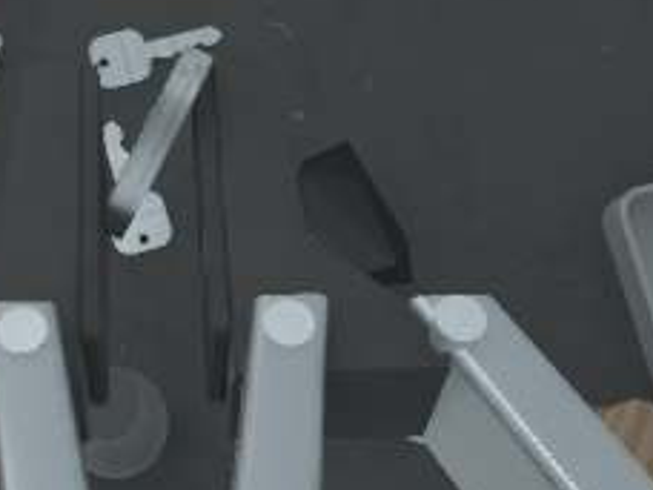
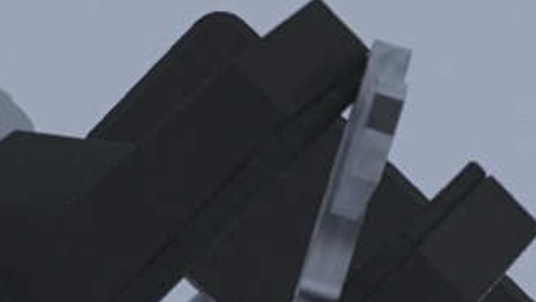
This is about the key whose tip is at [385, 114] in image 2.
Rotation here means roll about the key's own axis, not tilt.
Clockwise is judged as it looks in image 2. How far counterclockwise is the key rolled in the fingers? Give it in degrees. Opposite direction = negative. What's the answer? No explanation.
29
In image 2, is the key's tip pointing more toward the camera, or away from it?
Toward
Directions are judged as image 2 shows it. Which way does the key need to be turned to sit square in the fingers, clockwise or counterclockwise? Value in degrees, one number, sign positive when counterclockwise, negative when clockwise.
-29
